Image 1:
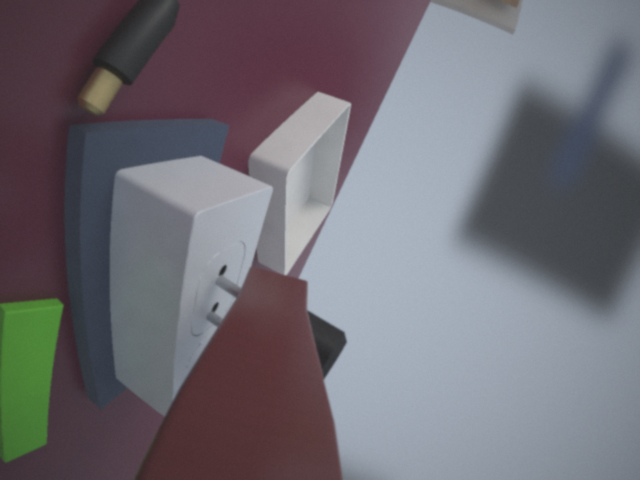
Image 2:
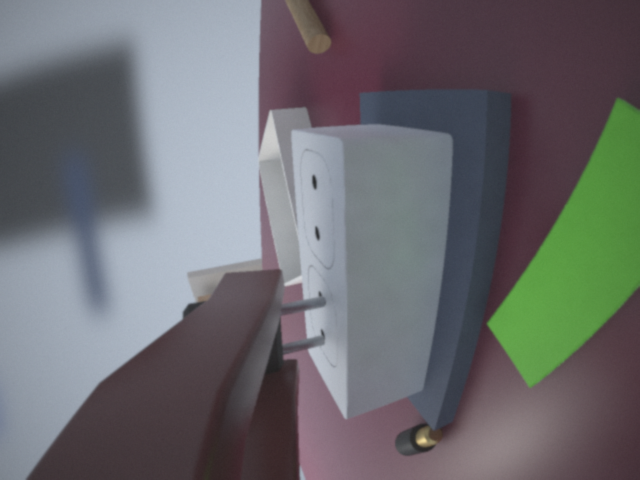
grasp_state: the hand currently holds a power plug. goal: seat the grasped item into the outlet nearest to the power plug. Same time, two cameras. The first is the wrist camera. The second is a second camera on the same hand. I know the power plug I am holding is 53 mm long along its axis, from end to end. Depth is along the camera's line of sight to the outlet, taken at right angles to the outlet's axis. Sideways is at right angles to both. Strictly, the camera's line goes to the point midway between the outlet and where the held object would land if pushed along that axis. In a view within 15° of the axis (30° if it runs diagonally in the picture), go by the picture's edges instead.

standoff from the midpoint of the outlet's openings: 1 mm
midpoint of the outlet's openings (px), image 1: x=218, y=289
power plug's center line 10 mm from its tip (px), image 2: x=300, y=326
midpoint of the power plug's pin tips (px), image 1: x=213, y=297
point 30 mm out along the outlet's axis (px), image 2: x=250, y=333
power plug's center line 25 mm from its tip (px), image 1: x=264, y=332
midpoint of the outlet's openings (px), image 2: x=321, y=317

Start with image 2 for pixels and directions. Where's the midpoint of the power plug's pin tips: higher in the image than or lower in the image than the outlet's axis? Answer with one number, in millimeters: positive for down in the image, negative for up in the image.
2

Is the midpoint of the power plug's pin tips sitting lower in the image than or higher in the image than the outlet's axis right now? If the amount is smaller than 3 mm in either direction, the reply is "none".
none

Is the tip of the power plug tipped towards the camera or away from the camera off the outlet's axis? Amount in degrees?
4° away

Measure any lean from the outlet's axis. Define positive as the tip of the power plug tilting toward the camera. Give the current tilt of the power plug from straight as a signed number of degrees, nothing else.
-4

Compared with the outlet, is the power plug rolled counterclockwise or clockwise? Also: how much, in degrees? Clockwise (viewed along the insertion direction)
0°
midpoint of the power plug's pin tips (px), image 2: x=323, y=321
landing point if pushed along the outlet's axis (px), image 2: x=325, y=320

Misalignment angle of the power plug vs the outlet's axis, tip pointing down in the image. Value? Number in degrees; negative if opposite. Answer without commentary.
1

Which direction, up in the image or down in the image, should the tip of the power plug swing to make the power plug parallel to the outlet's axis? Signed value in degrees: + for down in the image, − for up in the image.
-1
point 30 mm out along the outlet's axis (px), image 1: x=282, y=325

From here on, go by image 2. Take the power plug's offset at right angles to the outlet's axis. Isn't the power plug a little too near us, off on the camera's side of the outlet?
Yes

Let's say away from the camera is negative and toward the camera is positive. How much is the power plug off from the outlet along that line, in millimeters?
+4 mm
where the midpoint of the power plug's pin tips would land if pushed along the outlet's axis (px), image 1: x=211, y=296
